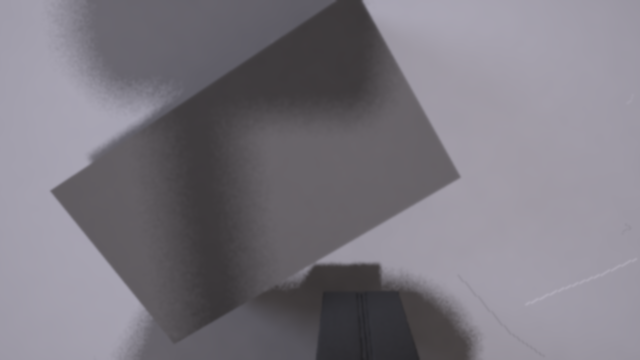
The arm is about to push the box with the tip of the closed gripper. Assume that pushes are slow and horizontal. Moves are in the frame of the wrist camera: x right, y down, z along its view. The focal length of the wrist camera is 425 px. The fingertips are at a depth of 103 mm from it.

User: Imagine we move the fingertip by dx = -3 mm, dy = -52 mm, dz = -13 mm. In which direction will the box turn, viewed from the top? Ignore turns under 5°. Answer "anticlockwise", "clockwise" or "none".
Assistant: anticlockwise

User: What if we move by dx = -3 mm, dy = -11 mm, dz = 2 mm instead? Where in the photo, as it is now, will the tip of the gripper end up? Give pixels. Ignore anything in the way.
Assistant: [346, 263]

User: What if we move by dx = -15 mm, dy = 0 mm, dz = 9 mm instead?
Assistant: [300, 299]
